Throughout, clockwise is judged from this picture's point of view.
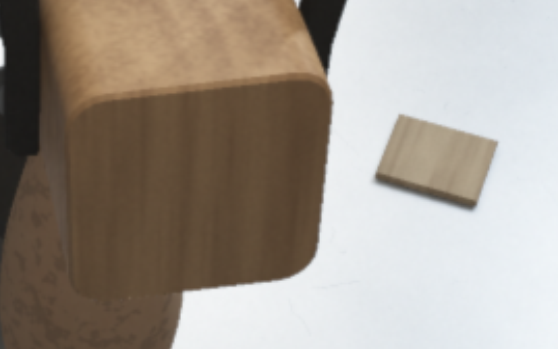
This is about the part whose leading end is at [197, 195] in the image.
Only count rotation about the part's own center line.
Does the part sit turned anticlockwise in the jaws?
yes
